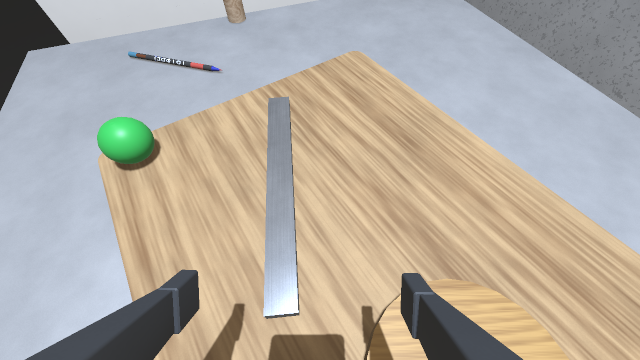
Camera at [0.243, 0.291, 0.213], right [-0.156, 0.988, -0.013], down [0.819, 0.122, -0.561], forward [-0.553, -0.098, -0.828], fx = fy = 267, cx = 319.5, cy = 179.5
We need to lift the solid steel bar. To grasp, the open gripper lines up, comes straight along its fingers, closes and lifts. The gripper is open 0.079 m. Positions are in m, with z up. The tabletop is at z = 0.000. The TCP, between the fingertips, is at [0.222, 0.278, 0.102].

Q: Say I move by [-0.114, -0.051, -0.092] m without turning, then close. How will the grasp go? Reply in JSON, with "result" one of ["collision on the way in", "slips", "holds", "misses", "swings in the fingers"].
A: {"result": "holds"}

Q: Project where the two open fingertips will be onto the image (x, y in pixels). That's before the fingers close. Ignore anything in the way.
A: [235, 174] and [320, 175]

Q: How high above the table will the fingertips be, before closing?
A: 0.010 m
